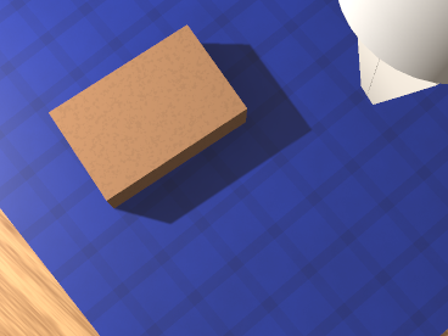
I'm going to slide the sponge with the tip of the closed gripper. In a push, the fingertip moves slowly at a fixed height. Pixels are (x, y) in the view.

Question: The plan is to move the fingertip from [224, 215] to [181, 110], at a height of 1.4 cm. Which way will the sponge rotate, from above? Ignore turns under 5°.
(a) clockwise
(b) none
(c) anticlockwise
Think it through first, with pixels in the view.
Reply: In the view, it goes mostly up.
The center of mass is at [150, 117].
The push's line passes right of the center of mass.
Pushing up, right of the center of mass, turns it counterclockwise.
Answer: c
